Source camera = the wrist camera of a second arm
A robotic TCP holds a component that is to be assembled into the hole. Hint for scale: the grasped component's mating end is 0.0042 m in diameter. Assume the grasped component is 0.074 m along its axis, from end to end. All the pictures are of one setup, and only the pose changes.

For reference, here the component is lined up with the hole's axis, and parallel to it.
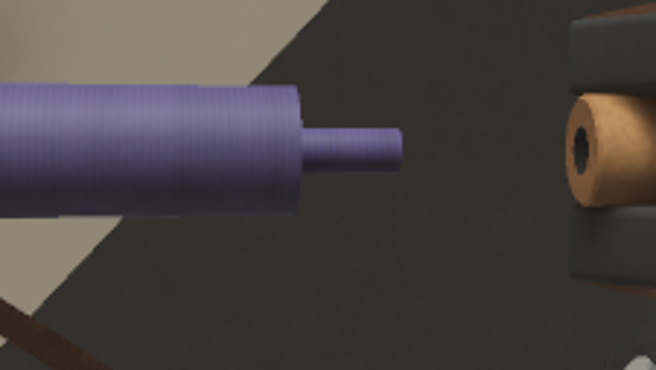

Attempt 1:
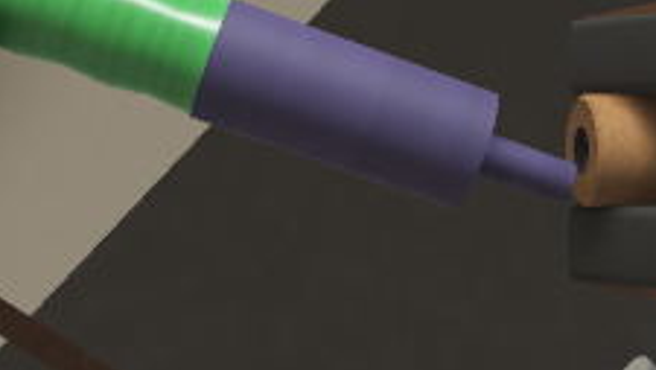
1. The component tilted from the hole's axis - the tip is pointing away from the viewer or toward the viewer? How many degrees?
toward, 4°

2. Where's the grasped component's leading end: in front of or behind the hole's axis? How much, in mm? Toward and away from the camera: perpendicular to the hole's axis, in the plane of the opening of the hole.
behind, 1.4 mm
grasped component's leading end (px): [568, 184]
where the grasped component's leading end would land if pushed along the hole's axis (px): [576, 184]
